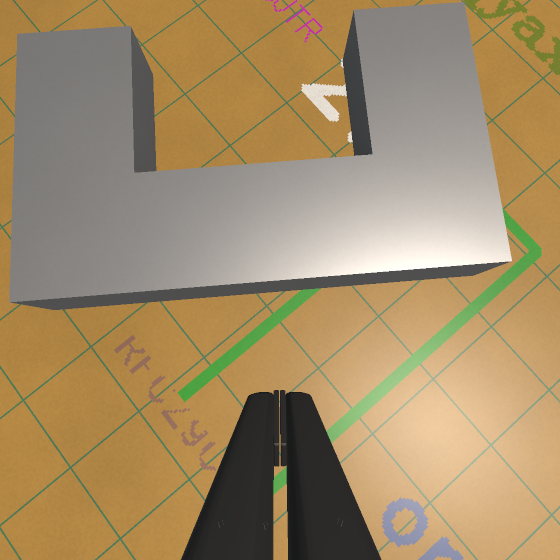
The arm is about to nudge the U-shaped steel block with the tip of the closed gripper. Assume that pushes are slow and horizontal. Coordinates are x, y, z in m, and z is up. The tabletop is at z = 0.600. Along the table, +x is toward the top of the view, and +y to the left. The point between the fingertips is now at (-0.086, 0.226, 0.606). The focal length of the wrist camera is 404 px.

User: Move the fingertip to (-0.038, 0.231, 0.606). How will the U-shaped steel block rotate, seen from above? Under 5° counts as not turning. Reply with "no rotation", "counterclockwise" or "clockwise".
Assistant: no rotation
